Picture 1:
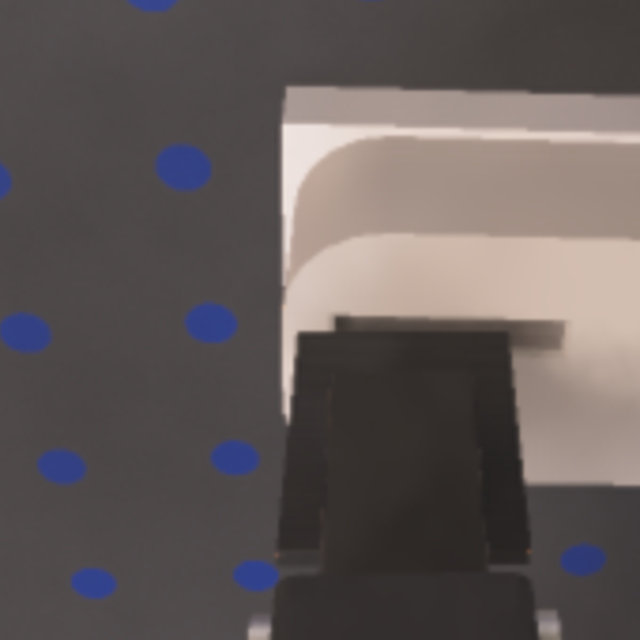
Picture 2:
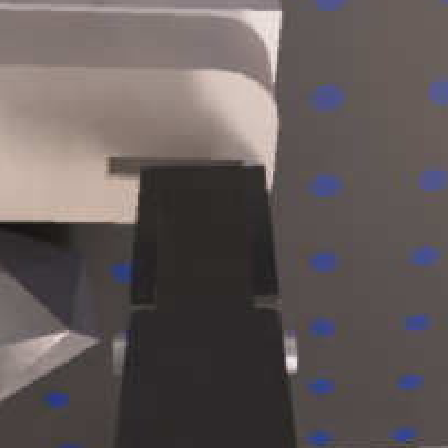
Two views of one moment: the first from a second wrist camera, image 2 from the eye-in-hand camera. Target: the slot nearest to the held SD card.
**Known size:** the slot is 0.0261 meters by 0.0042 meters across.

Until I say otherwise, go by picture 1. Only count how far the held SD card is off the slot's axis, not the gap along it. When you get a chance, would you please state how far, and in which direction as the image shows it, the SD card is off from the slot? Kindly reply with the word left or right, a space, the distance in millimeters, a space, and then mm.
left 5.4 mm

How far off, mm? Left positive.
5.4 mm

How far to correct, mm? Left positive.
-5.4 mm

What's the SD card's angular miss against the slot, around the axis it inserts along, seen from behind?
2.4 degrees counterclockwise

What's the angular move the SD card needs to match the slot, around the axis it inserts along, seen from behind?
2.4 degrees clockwise
